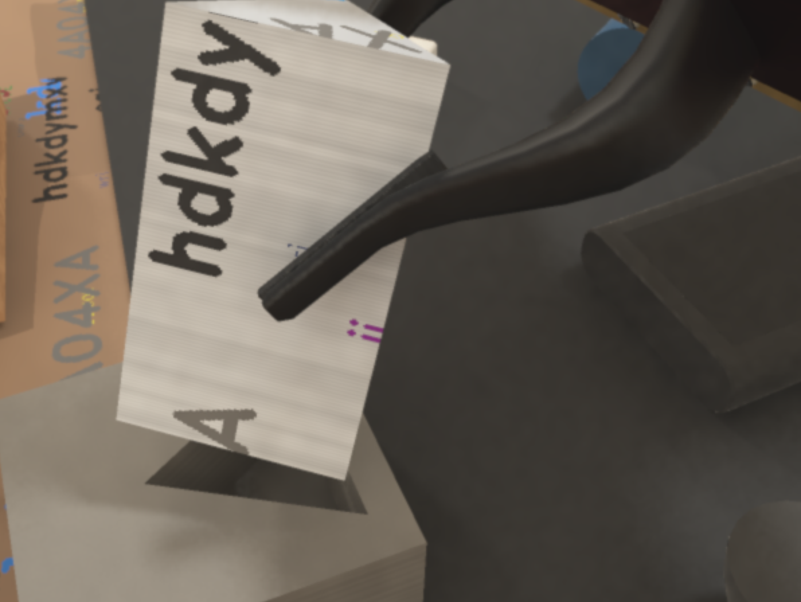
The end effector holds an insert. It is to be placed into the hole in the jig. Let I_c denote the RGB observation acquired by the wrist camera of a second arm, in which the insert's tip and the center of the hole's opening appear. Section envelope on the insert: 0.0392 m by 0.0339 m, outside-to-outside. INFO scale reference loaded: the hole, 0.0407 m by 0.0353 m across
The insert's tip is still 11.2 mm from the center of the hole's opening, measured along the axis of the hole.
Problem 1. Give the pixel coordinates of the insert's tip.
[244, 412]

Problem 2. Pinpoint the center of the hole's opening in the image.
[267, 443]

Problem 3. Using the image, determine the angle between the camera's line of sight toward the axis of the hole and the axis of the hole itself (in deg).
34.4 degrees

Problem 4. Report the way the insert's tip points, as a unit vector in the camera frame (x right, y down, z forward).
[-0.18, 0.89, 0.42]

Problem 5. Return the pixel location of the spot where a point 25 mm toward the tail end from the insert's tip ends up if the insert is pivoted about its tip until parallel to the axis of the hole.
[228, 317]

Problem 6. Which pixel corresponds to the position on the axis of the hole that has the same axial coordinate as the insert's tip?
[261, 407]

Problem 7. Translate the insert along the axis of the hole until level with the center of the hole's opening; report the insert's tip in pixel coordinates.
[251, 448]

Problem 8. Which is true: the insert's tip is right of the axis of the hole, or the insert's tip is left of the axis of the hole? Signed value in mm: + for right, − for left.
-3

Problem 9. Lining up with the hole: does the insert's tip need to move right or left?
Right

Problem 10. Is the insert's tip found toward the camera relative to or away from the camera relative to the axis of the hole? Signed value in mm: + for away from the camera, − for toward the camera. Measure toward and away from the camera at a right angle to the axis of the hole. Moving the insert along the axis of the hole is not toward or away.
0

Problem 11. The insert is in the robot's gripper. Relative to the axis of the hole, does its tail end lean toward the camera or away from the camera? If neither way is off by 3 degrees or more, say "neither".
Away

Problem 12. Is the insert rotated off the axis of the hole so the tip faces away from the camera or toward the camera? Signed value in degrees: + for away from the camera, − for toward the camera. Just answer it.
-16.7

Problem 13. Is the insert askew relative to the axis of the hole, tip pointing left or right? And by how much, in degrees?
Left, 16.8 degrees
